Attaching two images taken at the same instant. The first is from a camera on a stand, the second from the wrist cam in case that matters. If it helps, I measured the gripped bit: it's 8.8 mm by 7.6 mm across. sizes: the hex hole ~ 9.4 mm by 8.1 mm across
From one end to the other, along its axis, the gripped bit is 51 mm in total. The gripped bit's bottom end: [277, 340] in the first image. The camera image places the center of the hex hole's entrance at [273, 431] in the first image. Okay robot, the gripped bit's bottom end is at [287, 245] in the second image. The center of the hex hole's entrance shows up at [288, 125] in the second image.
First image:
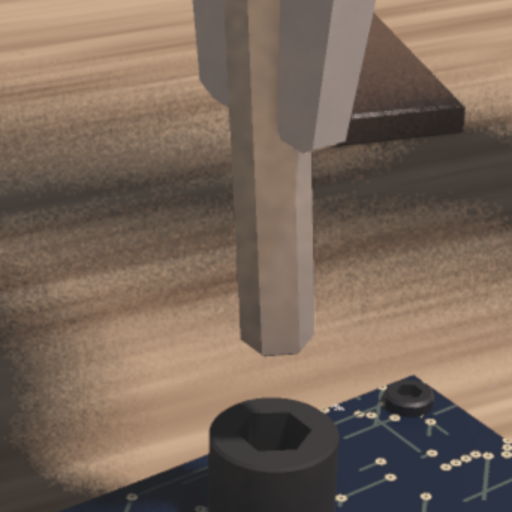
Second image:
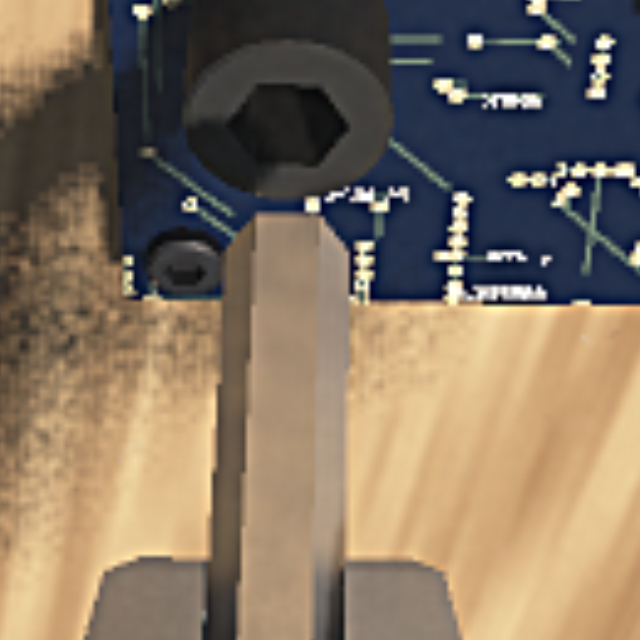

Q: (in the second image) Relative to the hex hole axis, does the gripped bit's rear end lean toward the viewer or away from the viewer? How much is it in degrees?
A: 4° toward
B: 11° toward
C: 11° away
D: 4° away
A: D
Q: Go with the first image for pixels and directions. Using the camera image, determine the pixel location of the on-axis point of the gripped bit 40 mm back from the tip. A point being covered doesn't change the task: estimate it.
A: [266, 20]
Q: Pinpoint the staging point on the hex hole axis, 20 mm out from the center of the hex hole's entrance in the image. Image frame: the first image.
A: [278, 288]
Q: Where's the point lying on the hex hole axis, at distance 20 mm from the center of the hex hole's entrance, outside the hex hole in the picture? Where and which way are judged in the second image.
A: [284, 316]
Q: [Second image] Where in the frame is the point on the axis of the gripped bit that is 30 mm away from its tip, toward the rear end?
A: [276, 600]
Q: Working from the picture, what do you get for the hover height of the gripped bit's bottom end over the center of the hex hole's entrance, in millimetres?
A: 13 mm
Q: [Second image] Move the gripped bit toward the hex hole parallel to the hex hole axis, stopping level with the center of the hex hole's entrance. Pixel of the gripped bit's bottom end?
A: [289, 125]
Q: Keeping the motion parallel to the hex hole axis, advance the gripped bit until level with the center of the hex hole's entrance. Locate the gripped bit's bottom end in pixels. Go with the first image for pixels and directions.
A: [274, 431]
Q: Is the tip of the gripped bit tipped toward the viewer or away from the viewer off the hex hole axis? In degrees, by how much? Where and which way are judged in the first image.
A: Away, 2°
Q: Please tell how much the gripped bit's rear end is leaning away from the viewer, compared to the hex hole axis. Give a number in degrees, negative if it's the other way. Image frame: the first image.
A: -2
